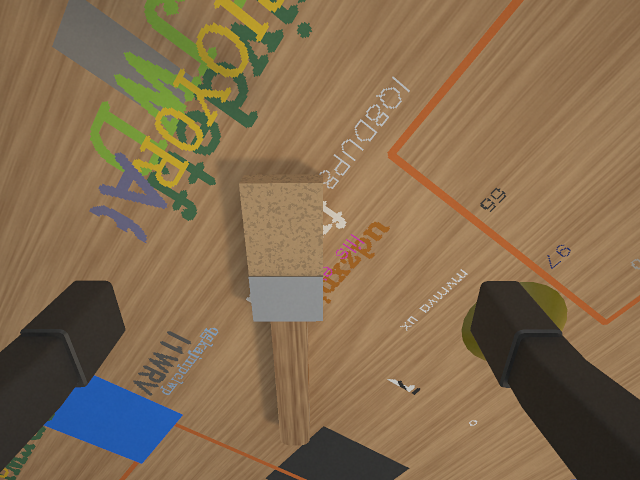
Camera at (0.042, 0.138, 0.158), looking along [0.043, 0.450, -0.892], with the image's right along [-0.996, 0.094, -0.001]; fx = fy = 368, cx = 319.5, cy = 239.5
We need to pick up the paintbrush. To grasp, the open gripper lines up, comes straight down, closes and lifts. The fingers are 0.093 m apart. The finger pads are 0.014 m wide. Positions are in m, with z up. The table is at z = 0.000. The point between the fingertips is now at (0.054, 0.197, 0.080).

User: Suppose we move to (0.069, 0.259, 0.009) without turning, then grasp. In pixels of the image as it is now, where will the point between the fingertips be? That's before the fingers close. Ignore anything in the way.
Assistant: (289, 321)

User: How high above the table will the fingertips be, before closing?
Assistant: 0.009 m

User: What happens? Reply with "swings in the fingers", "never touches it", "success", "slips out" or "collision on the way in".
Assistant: success

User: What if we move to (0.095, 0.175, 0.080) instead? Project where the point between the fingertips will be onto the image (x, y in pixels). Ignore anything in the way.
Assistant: (115, 245)

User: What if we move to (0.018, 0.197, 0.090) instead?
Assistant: (449, 323)
